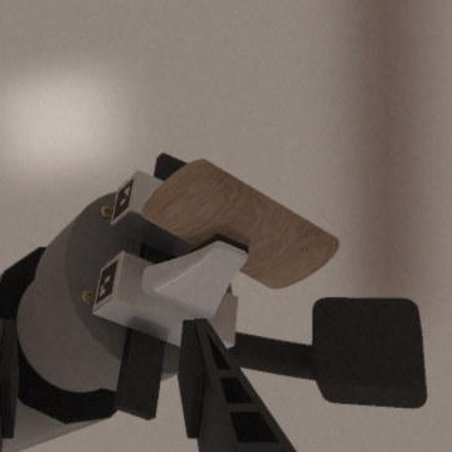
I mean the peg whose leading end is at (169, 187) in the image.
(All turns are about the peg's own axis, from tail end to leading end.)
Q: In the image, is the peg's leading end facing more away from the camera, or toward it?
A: toward
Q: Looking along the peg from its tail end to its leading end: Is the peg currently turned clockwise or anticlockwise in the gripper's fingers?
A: clockwise
